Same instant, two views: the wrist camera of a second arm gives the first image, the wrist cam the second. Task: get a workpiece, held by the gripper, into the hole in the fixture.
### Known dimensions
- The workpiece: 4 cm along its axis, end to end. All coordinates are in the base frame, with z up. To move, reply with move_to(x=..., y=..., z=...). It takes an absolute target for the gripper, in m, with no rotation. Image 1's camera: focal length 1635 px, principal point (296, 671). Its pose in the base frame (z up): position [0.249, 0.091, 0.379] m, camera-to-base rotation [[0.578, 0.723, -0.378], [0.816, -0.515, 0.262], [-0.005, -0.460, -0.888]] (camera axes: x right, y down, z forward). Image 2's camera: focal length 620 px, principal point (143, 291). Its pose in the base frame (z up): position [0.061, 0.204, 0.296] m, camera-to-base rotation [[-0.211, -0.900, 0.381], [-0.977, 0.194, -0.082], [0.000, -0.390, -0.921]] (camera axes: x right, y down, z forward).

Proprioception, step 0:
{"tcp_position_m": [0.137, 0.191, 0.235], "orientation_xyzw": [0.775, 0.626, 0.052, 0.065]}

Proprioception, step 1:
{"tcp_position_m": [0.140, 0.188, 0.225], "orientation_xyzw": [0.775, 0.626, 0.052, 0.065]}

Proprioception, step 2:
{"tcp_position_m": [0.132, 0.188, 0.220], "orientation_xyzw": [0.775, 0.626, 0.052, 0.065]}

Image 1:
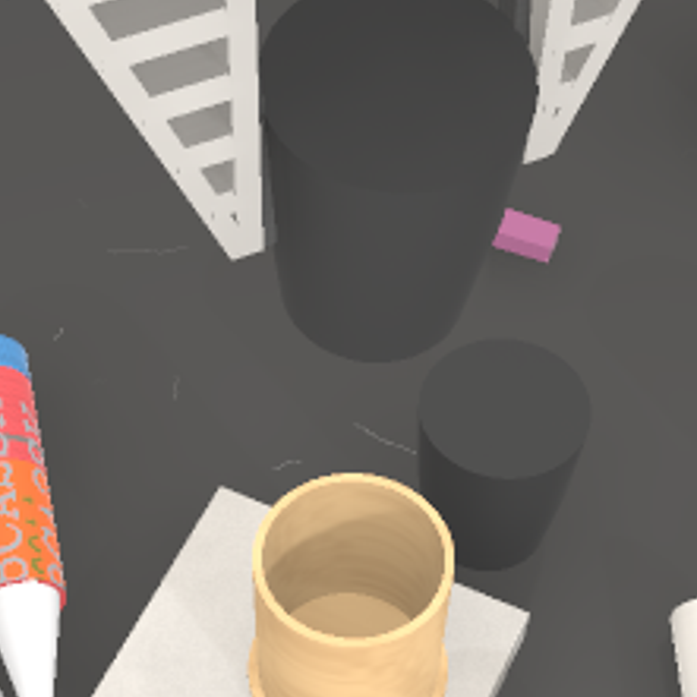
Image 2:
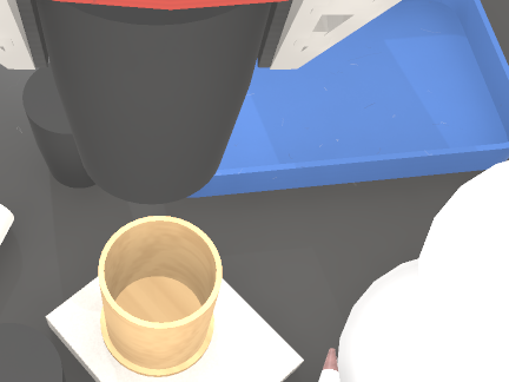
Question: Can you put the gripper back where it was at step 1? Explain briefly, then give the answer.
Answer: Now at [0.132, 0.188, 0.220]
Move by [0.008, 0.000, 0.005]
x: 0.132 + 0.008 = 0.140
y: 0.188 + 0.000 = 0.188
z: 0.220 + 0.005 = 0.225
Answer: move_to(x=0.140, y=0.188, z=0.225)
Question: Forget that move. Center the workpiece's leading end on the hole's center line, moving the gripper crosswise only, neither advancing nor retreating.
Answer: move_to(x=0.136, y=0.184, z=0.220)
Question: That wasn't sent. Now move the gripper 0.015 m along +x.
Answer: move_to(x=0.147, y=0.188, z=0.220)
